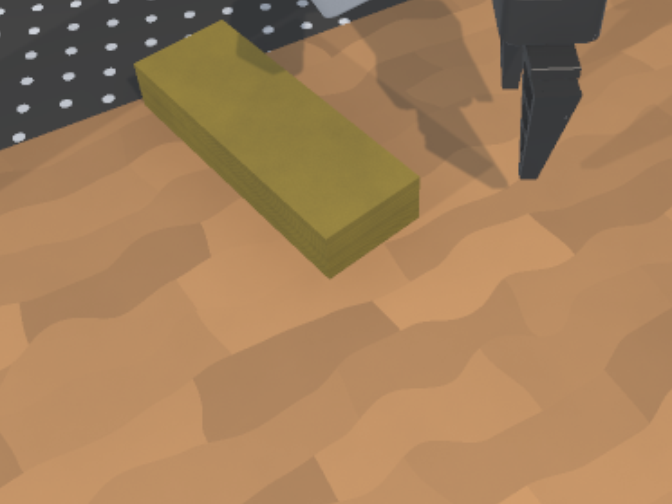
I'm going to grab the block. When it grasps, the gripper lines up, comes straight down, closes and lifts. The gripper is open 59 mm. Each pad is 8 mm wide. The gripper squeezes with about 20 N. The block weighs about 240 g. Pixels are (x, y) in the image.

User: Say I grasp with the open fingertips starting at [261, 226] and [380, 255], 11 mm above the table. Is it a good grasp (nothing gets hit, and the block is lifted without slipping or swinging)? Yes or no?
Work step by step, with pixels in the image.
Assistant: Way in: clear.
The fingers overlap it by 19 mm from their tips.
They meet a corner or a slope.
That's too steep for friction to hold.
Answer: No
